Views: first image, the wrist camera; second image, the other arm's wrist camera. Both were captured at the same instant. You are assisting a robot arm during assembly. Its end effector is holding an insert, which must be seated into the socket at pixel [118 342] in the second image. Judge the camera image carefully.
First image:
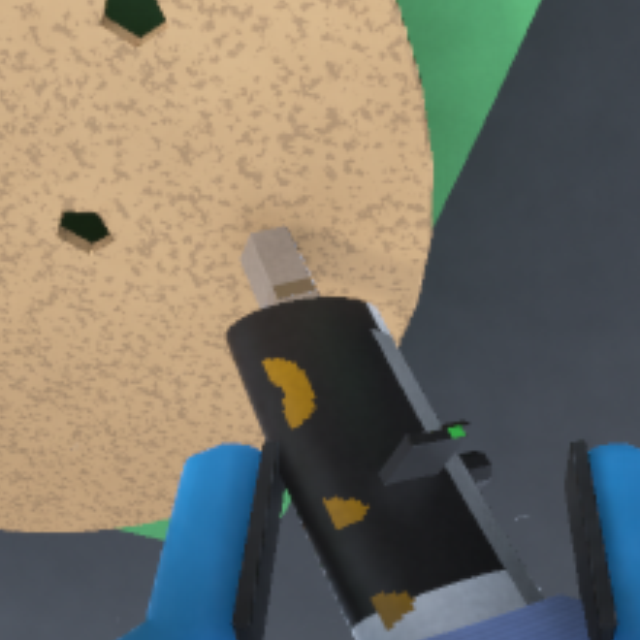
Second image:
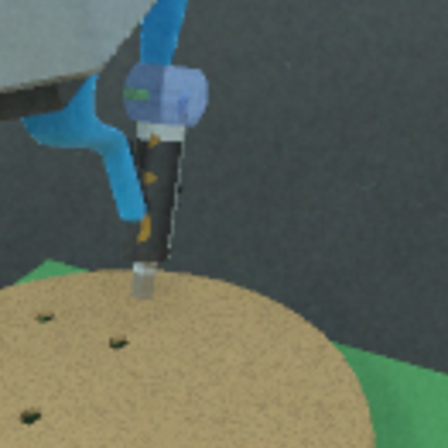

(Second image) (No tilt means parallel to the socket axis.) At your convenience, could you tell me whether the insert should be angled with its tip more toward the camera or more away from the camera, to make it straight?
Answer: Away
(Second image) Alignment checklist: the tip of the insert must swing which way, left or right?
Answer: right
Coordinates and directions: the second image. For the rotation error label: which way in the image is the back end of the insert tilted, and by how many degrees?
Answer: Right, 17°
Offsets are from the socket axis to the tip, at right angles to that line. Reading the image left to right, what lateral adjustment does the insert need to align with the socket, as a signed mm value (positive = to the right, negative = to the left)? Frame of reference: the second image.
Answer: -8.3 mm
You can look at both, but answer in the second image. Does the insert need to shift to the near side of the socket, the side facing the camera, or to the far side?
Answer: near
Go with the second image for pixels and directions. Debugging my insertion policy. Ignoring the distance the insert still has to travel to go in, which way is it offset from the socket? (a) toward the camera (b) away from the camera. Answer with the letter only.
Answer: b
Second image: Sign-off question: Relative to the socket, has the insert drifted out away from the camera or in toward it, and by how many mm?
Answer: Out away from the camera, 17.2 mm
